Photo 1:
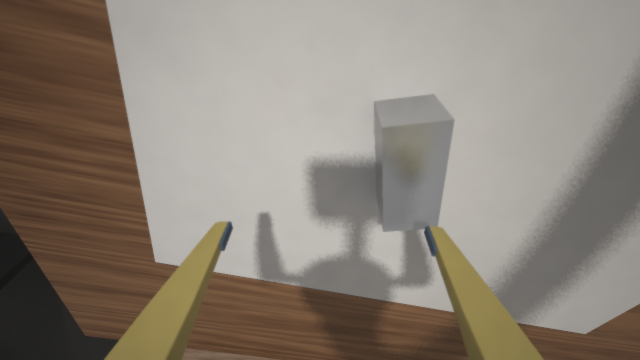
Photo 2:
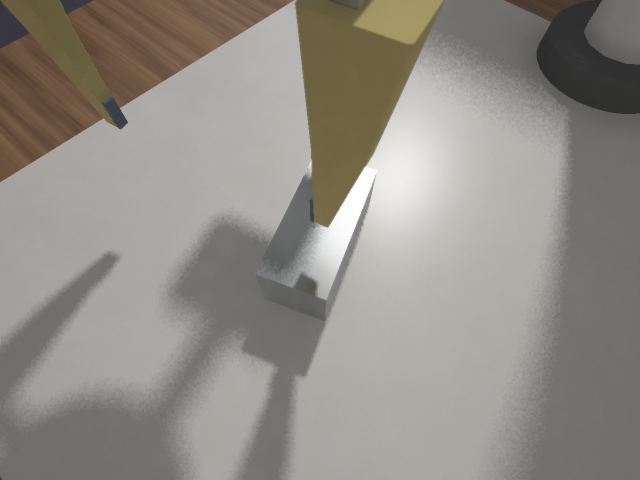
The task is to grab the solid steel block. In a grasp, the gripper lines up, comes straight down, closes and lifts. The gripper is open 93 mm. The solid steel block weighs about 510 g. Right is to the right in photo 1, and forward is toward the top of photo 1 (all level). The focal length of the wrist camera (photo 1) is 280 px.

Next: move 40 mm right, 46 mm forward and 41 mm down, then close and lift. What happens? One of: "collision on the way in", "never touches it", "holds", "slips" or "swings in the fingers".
slips
